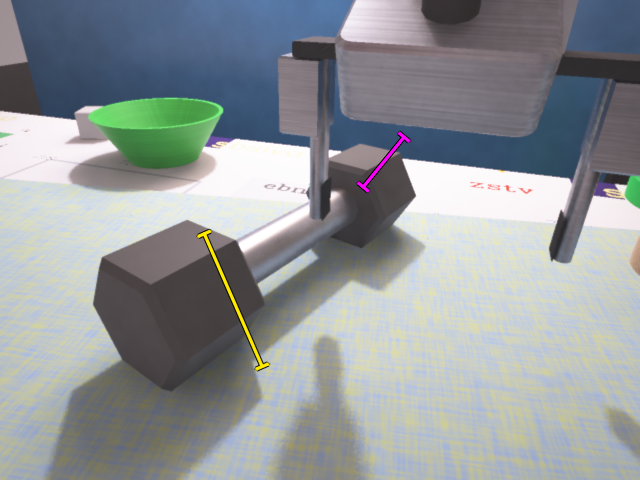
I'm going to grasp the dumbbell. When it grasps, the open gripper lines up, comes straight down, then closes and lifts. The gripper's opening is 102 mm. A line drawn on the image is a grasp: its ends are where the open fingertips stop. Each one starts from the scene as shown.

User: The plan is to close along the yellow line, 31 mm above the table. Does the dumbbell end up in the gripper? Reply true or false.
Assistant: false

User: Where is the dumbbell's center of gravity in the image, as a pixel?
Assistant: (289, 236)

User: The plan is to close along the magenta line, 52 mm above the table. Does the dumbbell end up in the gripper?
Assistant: No.
